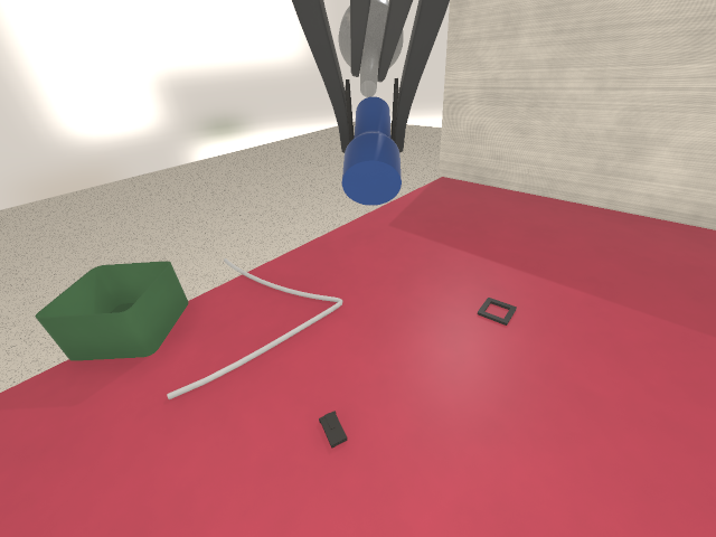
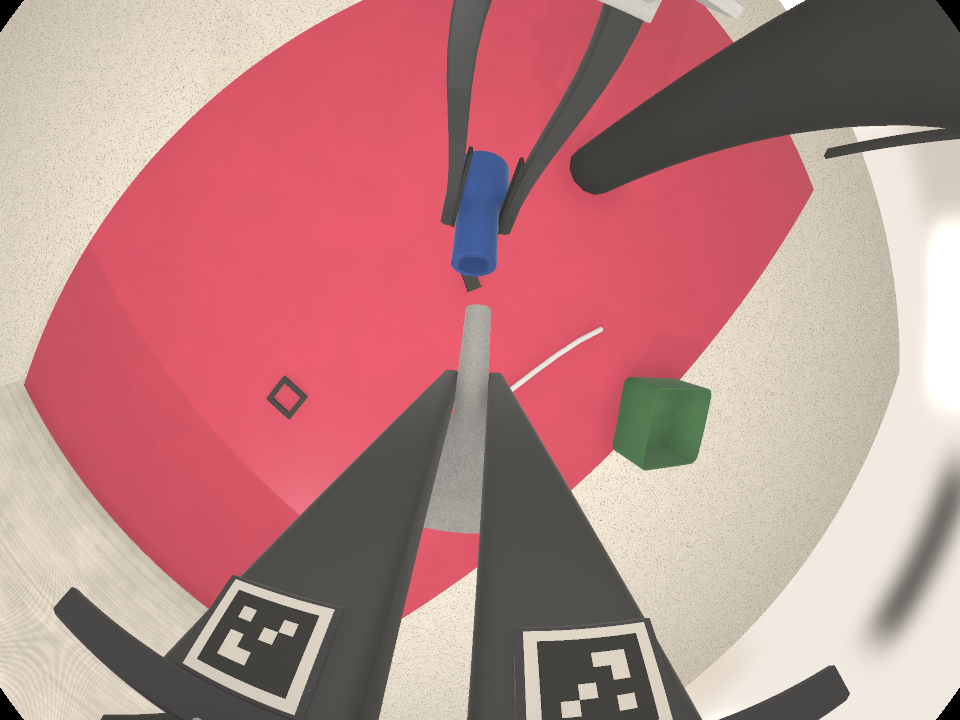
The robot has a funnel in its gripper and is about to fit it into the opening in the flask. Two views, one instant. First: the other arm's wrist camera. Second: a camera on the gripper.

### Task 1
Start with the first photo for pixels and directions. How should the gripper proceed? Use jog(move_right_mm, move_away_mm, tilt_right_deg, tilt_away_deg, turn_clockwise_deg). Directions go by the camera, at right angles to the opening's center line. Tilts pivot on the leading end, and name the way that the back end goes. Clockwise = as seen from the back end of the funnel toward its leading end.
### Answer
jog(2.8, 1.9, 0, -3, 0)
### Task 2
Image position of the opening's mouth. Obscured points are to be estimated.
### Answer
[372, 112]
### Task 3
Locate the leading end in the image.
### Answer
[368, 89]
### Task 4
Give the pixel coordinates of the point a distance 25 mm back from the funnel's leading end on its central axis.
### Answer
[369, 68]
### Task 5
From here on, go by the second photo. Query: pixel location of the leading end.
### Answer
[478, 309]
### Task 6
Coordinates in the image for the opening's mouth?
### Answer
[473, 265]
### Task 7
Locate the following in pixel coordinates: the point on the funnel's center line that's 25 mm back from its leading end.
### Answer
[473, 376]
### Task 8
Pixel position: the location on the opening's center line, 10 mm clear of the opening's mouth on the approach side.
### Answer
[471, 287]
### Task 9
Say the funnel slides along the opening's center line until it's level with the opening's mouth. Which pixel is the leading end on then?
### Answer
[481, 264]
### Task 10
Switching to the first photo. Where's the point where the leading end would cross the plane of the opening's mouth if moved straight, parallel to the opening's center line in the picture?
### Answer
[367, 109]
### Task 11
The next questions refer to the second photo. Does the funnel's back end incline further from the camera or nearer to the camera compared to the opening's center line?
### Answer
further
